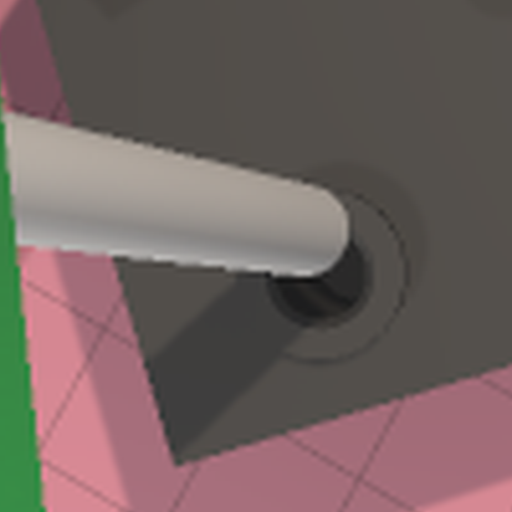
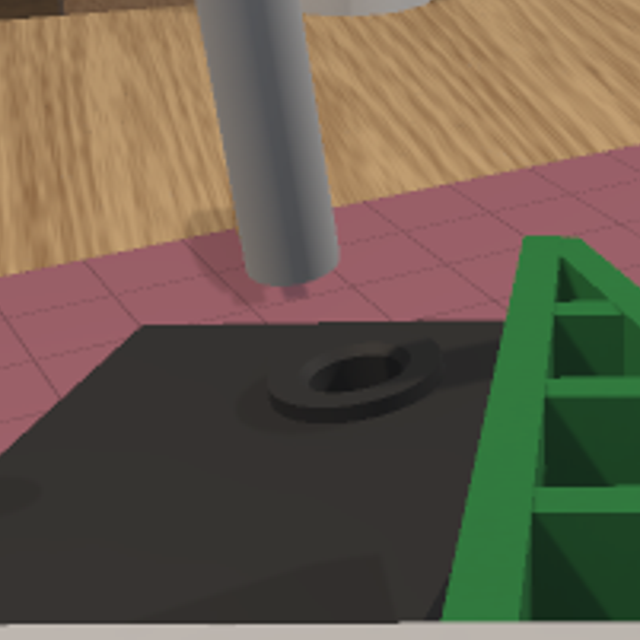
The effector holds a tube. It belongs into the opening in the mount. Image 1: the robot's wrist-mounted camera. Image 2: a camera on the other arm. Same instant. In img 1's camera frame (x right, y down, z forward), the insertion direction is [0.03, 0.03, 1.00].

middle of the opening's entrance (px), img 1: (320, 274)
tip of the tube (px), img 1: (304, 230)
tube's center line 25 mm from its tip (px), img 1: (219, 215)
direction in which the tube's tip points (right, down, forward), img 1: [0.15, 0.12, 0.98]
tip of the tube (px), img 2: (293, 262)
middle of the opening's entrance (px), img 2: (354, 367)
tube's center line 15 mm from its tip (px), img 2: (266, 108)
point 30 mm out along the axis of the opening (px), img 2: (295, 56)
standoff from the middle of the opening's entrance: 12.5 mm
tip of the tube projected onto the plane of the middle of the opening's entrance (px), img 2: (318, 388)
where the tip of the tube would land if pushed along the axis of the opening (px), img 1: (325, 224)
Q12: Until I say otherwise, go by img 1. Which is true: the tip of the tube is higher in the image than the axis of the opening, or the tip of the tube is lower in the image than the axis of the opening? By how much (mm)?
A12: 4.8 mm higher
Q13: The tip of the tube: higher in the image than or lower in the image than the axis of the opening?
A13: higher
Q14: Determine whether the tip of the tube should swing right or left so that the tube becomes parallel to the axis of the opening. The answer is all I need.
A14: left
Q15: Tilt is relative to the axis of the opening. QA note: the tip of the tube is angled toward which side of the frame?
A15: Right
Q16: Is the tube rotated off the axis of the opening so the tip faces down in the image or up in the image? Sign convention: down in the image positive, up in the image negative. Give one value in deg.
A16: +5.5
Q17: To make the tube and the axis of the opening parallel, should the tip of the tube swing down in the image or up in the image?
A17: up
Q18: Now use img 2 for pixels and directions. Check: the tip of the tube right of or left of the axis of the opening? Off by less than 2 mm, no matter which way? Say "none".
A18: left
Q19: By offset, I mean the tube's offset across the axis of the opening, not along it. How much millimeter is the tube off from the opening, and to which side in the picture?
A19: 3.6 mm to the left
